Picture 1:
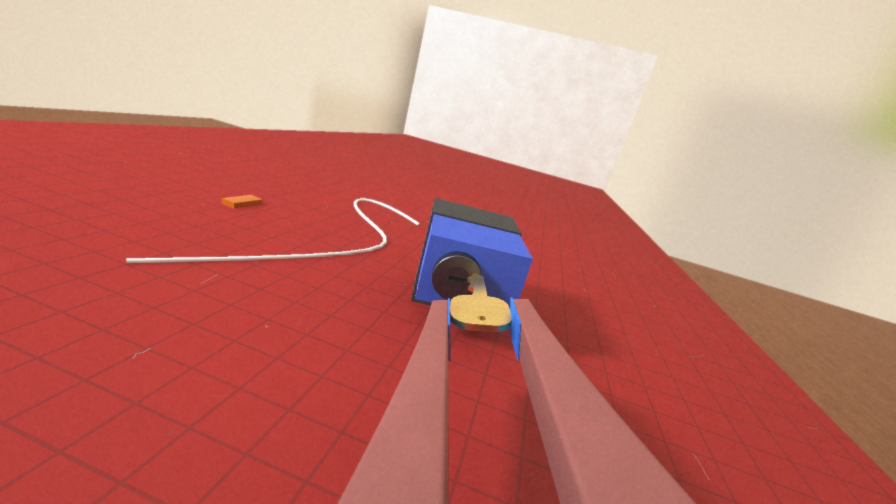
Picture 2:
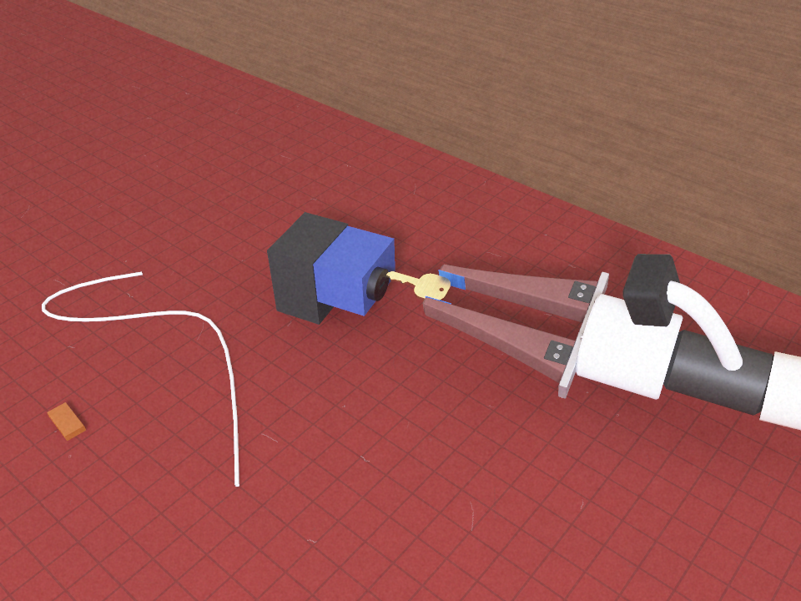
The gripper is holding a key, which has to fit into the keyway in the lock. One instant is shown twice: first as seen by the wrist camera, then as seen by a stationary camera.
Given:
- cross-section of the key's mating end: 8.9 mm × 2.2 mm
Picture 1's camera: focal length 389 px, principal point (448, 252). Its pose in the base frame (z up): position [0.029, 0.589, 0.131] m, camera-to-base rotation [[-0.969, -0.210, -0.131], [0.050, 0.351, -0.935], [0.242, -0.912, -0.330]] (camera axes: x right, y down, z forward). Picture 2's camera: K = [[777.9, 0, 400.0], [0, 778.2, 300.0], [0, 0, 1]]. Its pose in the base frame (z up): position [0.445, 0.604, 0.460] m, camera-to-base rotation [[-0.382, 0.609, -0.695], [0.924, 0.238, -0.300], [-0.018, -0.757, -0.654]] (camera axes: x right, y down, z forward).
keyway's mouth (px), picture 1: (457, 279)
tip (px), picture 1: (474, 275)
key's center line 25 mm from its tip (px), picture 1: (477, 295)
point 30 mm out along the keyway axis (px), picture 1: (458, 304)
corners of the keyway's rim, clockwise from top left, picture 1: (449, 275), (465, 279), (464, 283), (448, 279)
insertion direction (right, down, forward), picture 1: [0.00, -0.34, 0.94]
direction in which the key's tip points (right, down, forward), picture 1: [0.01, -0.34, 0.94]
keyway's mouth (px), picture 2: (382, 285)
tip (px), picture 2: (387, 274)
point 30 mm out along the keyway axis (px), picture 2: (414, 294)
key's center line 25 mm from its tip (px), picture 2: (414, 282)
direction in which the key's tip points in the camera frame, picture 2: [-0.90, -0.27, 0.34]
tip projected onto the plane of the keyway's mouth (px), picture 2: (386, 274)
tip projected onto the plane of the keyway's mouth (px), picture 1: (474, 275)
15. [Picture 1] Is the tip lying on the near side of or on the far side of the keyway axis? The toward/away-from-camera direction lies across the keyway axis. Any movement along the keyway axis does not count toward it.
near side
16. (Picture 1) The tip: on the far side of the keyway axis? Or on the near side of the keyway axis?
near side
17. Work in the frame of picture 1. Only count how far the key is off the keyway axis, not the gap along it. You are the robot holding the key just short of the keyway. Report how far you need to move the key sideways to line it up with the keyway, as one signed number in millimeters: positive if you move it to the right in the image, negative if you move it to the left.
-10 mm
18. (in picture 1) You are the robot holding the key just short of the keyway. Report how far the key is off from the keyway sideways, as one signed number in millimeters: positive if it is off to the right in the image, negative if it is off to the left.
+10 mm
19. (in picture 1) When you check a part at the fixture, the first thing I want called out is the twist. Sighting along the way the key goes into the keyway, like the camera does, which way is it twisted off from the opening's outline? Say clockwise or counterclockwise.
counterclockwise
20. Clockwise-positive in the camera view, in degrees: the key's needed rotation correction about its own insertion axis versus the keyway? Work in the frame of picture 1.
10°
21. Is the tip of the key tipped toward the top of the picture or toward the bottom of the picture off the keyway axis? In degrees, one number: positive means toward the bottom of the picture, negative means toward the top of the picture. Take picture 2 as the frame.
0
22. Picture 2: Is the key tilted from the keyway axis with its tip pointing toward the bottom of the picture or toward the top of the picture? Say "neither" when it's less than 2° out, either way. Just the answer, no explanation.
neither
